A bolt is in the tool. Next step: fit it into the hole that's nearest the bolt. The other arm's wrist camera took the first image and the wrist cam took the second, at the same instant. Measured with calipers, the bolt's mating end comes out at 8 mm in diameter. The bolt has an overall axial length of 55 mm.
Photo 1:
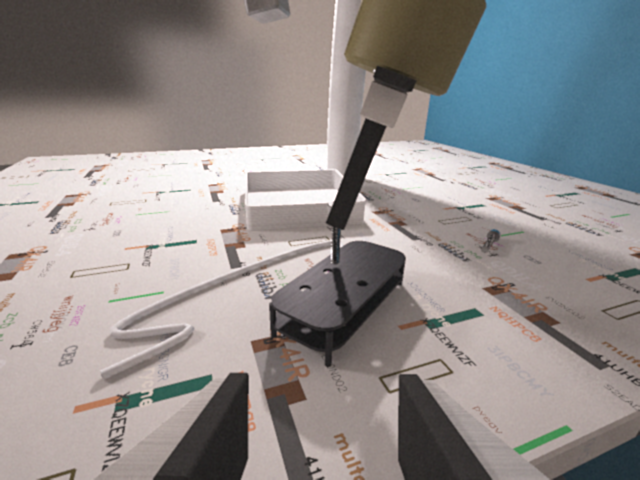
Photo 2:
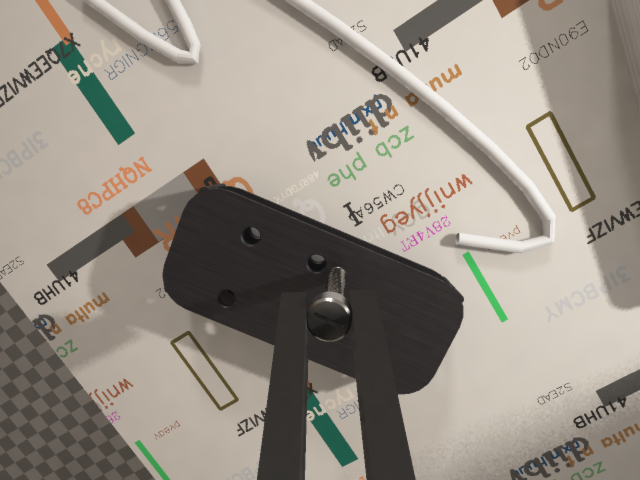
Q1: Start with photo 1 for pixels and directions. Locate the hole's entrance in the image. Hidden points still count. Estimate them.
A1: [328, 271]
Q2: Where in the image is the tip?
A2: [335, 262]
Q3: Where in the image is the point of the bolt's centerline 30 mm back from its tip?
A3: [336, 231]
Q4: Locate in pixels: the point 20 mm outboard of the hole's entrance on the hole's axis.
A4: [329, 250]
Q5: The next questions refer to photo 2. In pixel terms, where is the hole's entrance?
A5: [316, 263]
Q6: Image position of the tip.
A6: [338, 274]
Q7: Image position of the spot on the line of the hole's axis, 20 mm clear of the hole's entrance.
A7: [314, 275]
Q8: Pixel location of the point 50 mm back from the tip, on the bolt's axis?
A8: [329, 315]
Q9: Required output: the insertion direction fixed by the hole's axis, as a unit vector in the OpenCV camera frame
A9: [0.04, -0.19, 0.98]
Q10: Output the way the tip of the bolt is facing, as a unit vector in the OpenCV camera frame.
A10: [0.10, -0.19, 0.98]
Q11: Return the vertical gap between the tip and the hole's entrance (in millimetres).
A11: 3.7 mm
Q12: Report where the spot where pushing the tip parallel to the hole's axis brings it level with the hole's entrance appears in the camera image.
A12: [338, 272]
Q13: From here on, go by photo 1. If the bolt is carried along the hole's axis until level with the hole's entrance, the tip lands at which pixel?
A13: [335, 266]
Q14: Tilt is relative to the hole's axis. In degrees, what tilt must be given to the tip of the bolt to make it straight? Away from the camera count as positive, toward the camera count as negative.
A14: -3°
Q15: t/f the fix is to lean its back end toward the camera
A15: false
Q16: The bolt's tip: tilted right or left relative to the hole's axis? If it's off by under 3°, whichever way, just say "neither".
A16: neither
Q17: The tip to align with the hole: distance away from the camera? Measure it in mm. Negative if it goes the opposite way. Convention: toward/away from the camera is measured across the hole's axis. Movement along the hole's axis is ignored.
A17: -9.3
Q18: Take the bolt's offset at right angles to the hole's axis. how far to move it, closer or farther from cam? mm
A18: closer, 9.3 mm
